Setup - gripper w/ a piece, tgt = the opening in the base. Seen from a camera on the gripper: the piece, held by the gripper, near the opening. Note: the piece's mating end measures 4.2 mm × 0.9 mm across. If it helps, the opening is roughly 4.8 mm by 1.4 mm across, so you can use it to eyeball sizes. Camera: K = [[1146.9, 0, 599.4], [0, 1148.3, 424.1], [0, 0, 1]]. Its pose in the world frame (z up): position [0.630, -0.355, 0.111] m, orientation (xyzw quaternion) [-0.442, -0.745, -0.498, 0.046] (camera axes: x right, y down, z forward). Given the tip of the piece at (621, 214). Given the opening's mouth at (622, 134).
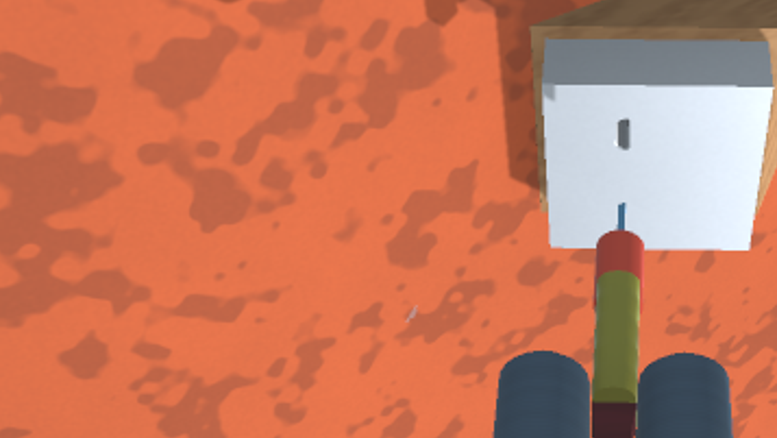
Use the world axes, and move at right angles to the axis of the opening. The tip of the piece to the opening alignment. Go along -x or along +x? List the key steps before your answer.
Move right ≈ 0.0 mm, along [-0.60, 0.60, 0.53]
Move to the far side ≈ -4.0 mm, along [0.71, 0.71, 0.00]
x: 0.0 × -0.6 + -4.0 × 0.71 = -2.8 mm
=> -x
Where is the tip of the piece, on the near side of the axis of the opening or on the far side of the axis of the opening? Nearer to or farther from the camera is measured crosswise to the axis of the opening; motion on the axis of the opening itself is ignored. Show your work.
Leading end at (621, 214), opening at (622, 134)
Gap along the axis ≈ 10.1 mm
Pushed straight in, it lands at (622, 158)
Its miss has a component of 24.2 px to the far side
Scale that way ≈ 6.07 px/mm
Offset = 24.2 / 6.07 = 4.0 mm
=> far side
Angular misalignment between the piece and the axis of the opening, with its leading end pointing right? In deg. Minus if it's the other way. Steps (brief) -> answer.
Leading end at (621, 214)
30 mm back along its center line: (614, 406)
If it were straight, that would be at (619, 408)
The difference has a component of 5.2 px left
At about 9.16 px/mm, that's 5.2 / 9.16 = 0.6 mm
Its tail end leans asin(0.6 / 30) = 1° that way, so its leading end points right
=> +1
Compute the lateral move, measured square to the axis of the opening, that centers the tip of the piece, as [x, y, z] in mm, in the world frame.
[-2.8, -2.8, 0.0]
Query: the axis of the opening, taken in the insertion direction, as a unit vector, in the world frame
[-0.37, 0.37, -0.85]
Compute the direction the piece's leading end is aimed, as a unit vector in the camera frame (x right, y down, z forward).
[0.04, -0.80, 0.59]
